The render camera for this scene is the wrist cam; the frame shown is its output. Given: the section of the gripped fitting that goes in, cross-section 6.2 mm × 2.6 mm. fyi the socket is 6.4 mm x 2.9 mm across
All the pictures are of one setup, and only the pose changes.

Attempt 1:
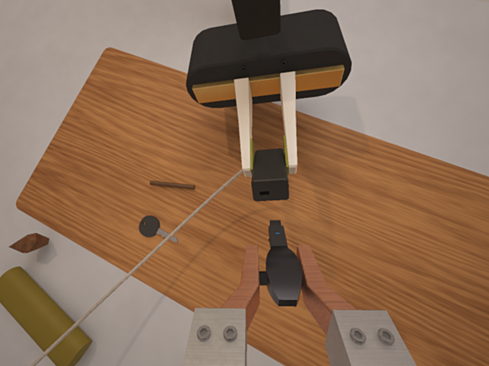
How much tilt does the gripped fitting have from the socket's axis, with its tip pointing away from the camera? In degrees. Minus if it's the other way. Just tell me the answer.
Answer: +2

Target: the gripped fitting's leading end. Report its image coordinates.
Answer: [274, 221]

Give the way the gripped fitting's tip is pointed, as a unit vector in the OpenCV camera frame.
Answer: [0.04, -0.45, 0.89]

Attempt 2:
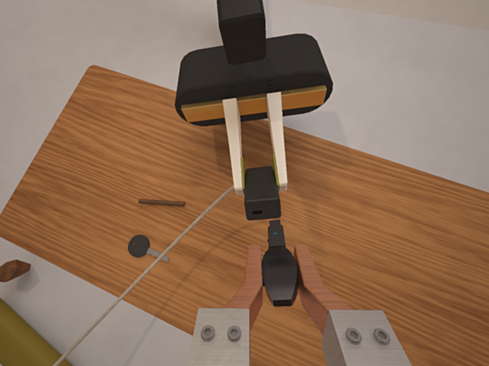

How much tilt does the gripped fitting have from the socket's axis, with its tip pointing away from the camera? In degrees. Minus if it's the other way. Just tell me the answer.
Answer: 0

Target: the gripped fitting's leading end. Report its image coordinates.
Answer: [274, 221]

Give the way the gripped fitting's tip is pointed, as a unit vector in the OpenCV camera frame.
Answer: [0.08, -0.45, 0.89]

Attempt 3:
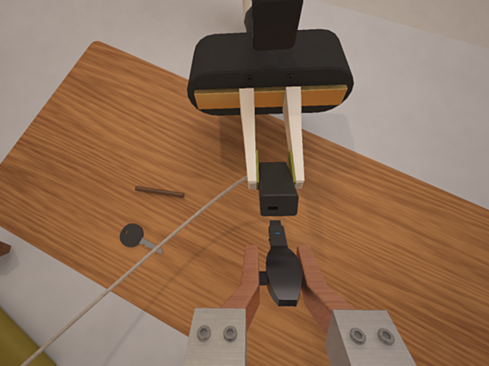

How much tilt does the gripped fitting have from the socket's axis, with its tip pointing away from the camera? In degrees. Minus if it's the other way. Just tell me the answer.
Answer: 0

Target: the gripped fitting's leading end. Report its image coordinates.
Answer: [274, 221]

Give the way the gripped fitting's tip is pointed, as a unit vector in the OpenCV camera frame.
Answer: [0.04, -0.45, 0.89]
